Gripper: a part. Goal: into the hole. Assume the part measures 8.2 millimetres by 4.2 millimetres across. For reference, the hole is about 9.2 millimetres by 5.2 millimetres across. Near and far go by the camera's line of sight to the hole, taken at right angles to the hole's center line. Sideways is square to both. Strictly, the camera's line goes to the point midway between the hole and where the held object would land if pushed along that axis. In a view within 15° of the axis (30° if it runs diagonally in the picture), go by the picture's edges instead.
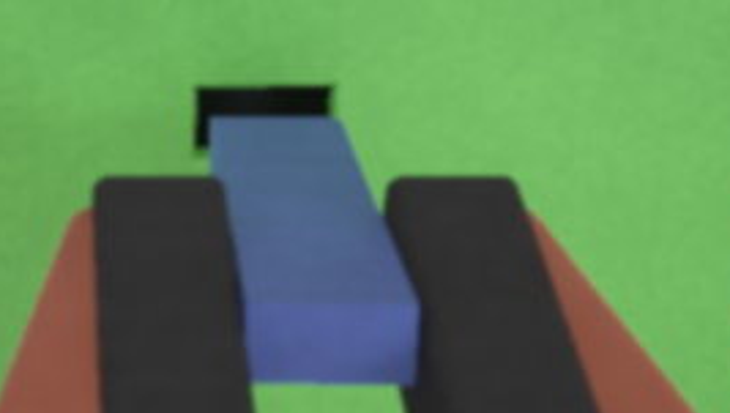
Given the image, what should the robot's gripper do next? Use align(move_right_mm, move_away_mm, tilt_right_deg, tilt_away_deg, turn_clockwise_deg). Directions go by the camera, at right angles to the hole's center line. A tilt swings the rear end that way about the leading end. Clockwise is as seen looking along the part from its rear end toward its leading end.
align(0.0, 0.0, 2, 5, 0)
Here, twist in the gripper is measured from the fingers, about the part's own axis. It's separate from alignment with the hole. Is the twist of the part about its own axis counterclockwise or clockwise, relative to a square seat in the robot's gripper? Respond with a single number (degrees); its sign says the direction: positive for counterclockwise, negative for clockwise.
0
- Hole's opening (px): (265, 123)
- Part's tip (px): (274, 149)
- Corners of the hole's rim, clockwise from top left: (196, 87), (336, 85), (332, 159), (194, 161)
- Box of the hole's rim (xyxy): [194, 85, 336, 161]
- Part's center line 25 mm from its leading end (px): (319, 304)
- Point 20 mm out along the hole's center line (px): (316, 258)
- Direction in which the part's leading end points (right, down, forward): [0.02, -0.24, 0.97]
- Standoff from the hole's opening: 4.5 mm
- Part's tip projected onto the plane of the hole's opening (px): (264, 123)
